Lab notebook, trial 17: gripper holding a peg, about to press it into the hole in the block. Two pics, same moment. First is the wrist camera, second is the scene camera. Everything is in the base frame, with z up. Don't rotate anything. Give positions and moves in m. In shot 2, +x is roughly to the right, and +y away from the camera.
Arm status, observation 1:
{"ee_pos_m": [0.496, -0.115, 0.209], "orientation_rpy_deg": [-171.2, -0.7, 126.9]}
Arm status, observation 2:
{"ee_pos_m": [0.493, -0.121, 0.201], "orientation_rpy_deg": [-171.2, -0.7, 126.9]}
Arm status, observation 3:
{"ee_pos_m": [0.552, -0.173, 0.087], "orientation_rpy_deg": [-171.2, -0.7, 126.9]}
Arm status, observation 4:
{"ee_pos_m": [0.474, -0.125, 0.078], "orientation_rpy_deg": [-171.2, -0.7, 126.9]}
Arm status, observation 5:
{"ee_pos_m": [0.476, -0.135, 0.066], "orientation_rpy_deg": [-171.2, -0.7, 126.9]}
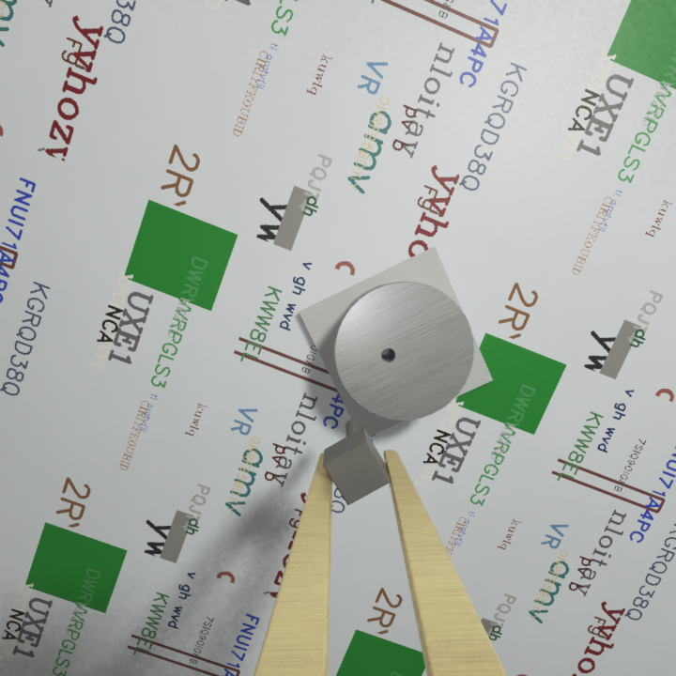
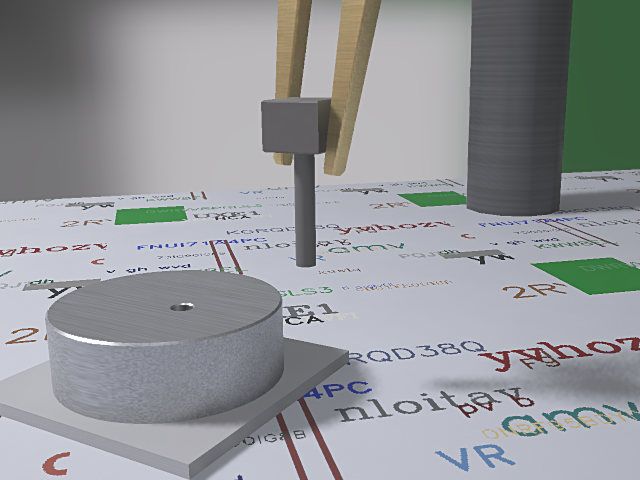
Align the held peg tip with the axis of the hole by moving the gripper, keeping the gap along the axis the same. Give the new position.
[0.440, -0.138, 0.066]
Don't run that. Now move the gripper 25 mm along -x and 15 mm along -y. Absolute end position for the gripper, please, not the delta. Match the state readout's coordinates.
[0.451, -0.150, 0.066]
